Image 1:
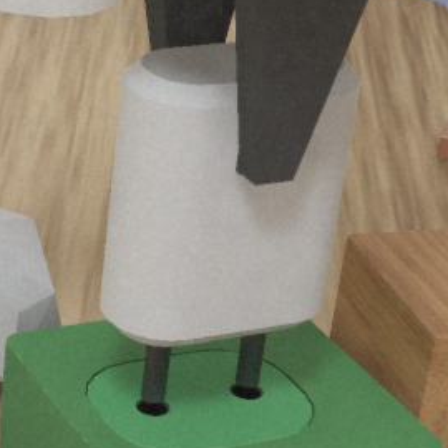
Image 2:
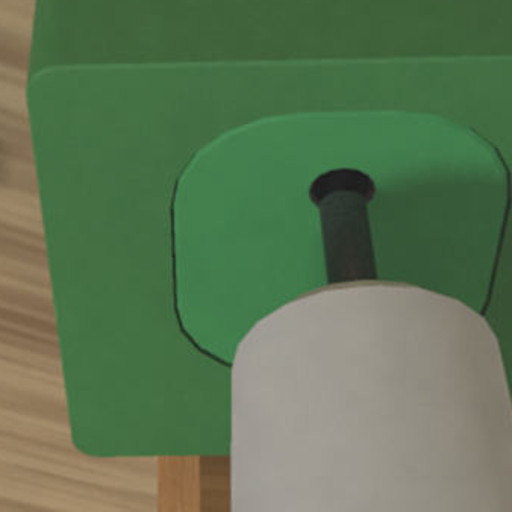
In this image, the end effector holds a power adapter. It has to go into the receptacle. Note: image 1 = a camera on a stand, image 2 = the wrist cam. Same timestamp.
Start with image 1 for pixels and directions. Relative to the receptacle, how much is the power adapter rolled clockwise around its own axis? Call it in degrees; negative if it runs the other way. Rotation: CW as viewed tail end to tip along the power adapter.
0

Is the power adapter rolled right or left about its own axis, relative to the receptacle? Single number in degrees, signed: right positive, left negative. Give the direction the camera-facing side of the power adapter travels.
0

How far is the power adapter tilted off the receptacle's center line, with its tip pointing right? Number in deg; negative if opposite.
0

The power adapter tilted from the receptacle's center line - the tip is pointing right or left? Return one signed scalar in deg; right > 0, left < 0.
0

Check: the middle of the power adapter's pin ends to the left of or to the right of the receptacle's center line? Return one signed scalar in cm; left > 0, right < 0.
0.0

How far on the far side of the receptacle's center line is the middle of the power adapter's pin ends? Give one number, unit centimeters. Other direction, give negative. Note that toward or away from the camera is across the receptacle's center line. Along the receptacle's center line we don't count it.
0.0

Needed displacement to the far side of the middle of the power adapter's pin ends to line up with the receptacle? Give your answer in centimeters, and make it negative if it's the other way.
0.0
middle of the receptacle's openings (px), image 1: (200, 398)
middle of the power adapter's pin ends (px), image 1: (200, 391)
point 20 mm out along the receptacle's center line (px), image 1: (213, 300)
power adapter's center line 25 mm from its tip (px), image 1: (217, 266)
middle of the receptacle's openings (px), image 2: (336, 257)
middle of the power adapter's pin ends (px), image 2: (336, 269)
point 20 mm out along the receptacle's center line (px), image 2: (358, 438)
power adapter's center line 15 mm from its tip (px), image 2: (352, 403)
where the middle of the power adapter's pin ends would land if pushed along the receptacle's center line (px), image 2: (334, 255)
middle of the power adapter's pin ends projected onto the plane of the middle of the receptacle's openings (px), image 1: (199, 399)
